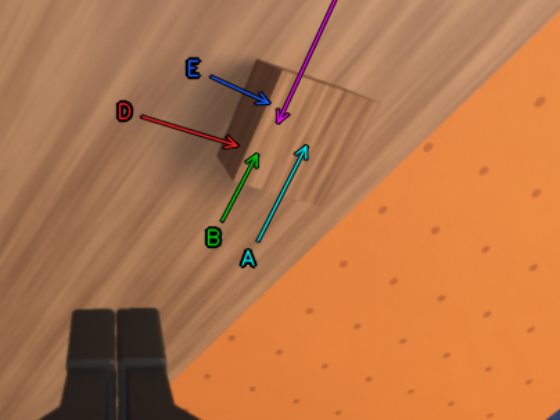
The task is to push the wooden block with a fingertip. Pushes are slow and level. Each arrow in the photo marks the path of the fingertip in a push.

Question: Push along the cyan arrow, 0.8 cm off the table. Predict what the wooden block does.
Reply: It slides, and turns counterclockwise by about 20° (seen from above).
